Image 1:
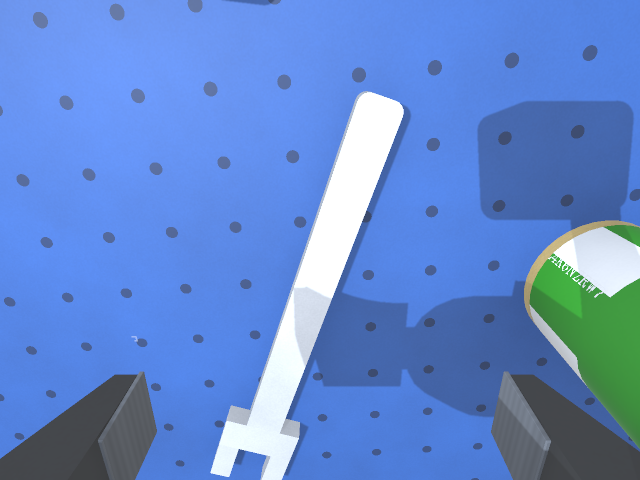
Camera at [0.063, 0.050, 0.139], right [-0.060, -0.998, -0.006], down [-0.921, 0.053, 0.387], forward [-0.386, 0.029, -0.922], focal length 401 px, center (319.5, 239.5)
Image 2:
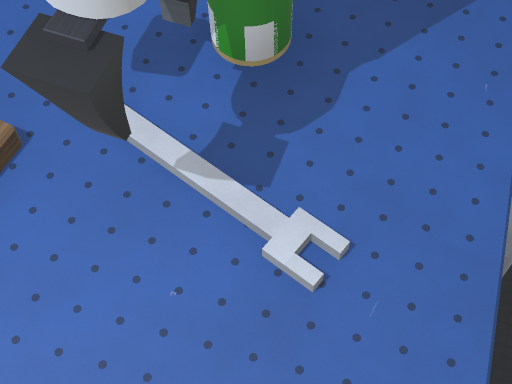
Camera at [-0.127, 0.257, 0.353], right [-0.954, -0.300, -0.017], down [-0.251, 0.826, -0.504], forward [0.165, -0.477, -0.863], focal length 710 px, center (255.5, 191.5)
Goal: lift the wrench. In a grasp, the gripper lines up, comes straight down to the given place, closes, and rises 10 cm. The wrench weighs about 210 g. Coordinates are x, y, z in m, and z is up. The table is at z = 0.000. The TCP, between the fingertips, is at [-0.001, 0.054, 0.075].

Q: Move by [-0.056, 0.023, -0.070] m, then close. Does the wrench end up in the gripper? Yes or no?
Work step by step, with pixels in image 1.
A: Open fingertips: [191, 380] and [360, 380]
Their height above the table: 0.005 m
Way in: clear.
The fingers overlap it by 0.004 m from their tips.
Width at the pads: 0.020 m
Once gripped, the pads press on it head-on.
Weight: about 210 g
Center of mass: [294, 339], 0.022 m horizontally from the middle of where it's gripped
The pads can hold that.
Answer: Yes
